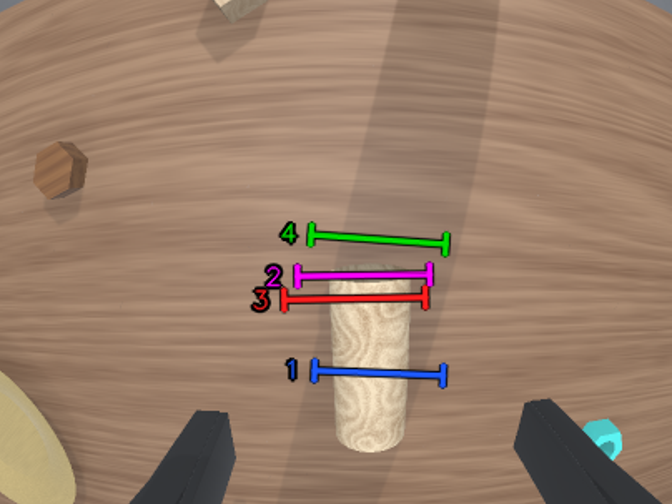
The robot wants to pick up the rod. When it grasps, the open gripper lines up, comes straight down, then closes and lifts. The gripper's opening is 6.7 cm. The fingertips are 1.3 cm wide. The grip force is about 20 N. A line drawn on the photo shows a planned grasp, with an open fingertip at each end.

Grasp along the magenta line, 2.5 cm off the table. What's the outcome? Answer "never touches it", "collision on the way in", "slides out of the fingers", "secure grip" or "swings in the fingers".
secure grip
